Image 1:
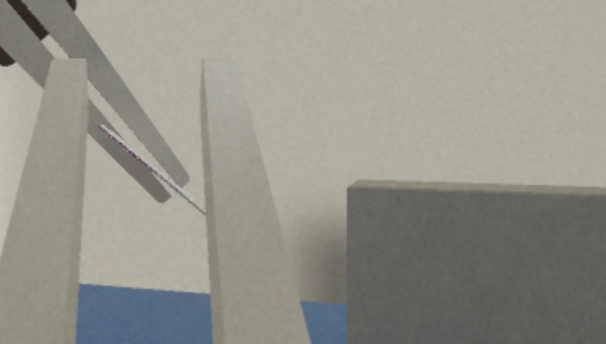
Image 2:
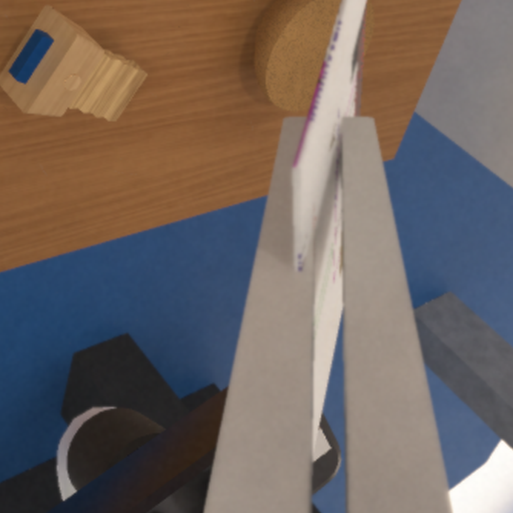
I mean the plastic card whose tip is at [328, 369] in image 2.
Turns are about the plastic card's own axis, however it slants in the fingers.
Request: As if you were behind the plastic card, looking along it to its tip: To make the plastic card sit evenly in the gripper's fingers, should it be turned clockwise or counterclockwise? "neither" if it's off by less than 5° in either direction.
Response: Counterclockwise
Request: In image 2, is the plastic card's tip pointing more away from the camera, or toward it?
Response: Away
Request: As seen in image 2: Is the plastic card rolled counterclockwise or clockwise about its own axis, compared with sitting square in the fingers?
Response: Clockwise
